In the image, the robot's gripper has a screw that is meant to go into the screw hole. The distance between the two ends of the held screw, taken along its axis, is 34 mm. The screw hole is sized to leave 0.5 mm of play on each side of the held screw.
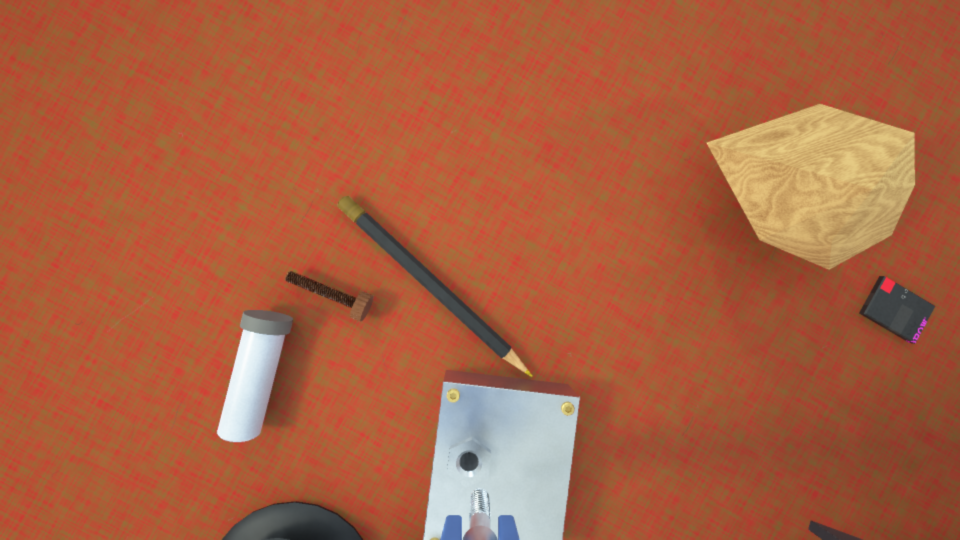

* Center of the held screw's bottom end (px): (480, 497)
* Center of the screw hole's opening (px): (469, 463)
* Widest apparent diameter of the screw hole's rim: 20 px
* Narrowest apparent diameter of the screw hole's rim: 19 px
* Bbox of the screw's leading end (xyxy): [470, 487, 489, 506]
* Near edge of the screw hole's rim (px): (468, 453)
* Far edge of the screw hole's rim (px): (469, 473)
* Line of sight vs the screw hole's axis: 27°
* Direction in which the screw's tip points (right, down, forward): [0.00, 0.00, 1.00]
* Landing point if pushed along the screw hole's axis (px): (478, 473)
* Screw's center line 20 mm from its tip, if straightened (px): (481, 530)

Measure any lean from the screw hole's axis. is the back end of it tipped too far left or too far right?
left

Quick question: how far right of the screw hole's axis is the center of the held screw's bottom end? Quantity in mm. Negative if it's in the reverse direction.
4

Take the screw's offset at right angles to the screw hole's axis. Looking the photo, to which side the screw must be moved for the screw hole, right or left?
Left

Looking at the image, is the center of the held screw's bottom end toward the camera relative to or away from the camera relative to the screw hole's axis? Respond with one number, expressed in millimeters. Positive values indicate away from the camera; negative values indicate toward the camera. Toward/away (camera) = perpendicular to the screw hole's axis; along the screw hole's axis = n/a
5
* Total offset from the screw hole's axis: 6 mm
